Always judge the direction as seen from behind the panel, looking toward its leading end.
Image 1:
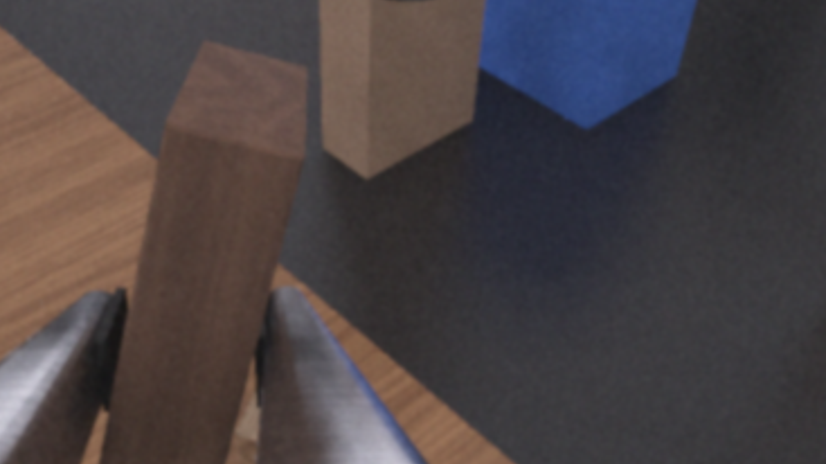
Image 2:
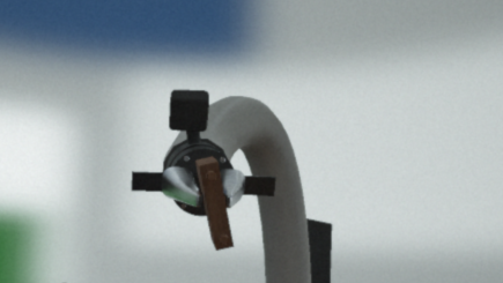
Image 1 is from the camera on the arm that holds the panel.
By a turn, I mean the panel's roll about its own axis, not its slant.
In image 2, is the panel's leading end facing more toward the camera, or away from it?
toward
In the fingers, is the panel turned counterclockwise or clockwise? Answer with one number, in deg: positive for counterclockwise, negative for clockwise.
-15
